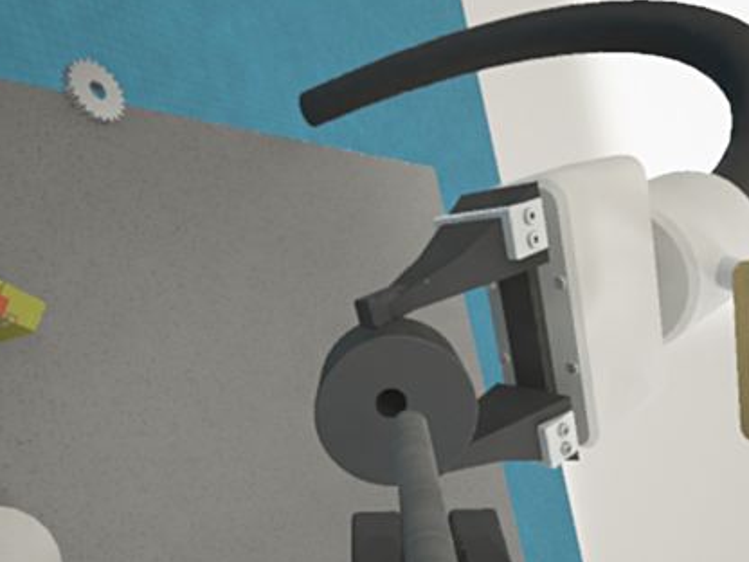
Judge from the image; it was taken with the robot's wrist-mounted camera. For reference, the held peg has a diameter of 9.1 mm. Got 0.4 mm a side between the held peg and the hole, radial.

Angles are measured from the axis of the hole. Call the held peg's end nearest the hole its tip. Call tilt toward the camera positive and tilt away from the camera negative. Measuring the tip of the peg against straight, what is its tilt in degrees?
+2°
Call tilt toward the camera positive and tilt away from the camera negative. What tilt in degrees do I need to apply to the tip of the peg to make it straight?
-2°
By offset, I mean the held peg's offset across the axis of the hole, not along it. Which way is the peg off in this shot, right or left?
It's off to the right.
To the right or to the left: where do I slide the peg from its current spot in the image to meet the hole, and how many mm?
To the left, 4 mm
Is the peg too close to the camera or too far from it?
Too close
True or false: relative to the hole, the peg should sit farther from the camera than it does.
True
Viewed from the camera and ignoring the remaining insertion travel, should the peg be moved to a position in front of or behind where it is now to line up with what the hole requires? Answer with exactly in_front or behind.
behind
